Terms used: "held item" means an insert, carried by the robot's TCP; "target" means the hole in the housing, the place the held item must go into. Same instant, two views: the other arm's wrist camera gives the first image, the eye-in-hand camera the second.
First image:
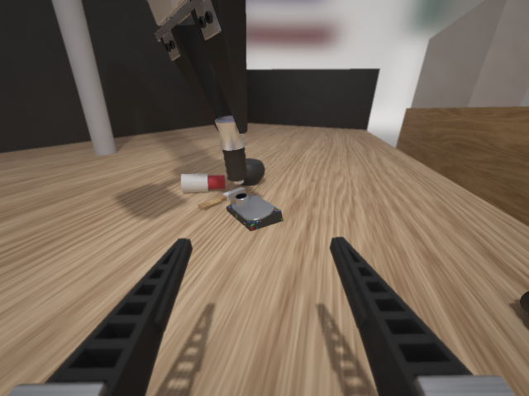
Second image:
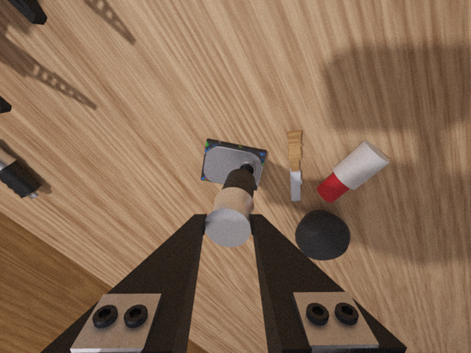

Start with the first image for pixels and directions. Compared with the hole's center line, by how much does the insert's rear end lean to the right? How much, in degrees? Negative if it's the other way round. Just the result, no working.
3
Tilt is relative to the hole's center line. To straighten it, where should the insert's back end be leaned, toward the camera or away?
It should be leaned away from the camera.
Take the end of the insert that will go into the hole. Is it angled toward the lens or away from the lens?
Away from the lens
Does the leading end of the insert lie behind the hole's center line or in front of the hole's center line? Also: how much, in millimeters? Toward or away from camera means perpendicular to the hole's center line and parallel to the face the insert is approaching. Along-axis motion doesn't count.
In front, 3.9 mm
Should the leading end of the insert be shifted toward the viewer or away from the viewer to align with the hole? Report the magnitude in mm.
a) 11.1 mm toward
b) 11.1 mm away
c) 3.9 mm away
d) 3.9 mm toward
c
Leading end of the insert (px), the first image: [238, 181]
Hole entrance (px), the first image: [241, 196]
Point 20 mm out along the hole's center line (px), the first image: [237, 179]
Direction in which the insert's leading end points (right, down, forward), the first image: [0.07, 0.83, 0.55]
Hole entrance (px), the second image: [246, 170]
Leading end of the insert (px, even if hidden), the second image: [241, 178]
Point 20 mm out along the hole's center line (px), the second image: [246, 181]
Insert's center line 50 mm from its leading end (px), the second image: [231, 214]
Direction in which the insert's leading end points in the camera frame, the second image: [0.15, -0.42, 0.90]
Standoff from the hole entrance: 18.7 mm
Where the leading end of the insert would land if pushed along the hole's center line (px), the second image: [242, 168]
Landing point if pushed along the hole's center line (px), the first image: [242, 197]
